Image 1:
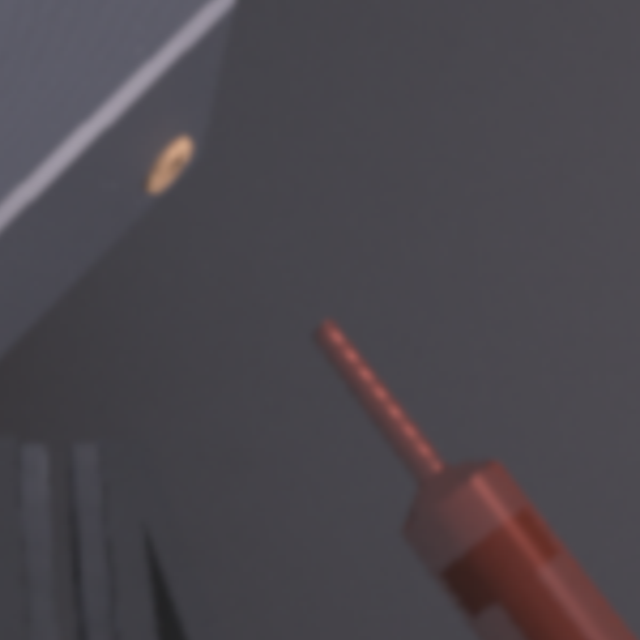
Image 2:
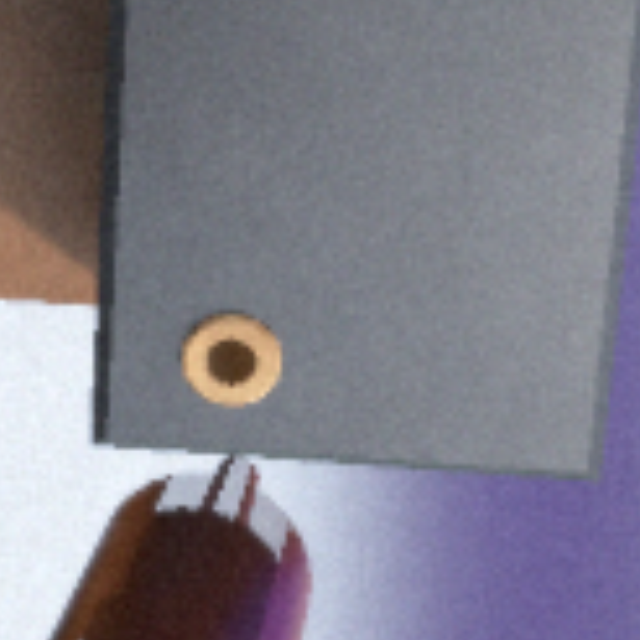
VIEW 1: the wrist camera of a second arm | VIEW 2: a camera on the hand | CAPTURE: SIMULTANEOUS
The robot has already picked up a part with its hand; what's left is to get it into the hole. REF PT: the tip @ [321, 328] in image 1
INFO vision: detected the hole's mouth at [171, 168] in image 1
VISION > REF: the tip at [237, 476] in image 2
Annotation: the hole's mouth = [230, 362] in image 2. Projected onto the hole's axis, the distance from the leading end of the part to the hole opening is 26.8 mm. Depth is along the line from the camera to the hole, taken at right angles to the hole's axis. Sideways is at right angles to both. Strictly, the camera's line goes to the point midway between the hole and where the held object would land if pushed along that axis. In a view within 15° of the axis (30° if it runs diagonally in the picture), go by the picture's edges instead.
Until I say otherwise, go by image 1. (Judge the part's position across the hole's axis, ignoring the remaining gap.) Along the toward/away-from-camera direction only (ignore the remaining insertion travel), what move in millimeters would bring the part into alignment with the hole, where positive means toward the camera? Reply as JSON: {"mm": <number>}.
{"mm": -1.2}
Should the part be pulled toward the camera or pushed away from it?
pushed
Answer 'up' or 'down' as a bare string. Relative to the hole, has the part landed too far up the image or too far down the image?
down
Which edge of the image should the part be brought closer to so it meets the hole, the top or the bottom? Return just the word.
top
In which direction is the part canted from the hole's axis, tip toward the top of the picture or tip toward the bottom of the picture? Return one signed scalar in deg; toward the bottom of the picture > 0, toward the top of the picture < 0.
-13
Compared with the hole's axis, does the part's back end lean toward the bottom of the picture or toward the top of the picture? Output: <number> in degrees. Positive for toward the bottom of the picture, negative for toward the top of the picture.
13
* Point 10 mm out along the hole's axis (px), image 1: [232, 219]
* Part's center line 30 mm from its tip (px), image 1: [484, 544]
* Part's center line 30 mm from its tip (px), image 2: [191, 607]
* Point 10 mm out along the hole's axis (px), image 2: [232, 415]
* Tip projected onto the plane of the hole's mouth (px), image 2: [231, 327]
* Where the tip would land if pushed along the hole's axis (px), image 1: [154, 185]
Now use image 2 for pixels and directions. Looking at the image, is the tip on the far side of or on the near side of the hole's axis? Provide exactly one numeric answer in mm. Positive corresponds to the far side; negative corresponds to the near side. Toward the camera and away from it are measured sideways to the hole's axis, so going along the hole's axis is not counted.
-3.3
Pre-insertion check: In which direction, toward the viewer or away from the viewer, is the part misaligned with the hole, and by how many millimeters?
Toward the viewer, 3.3 mm
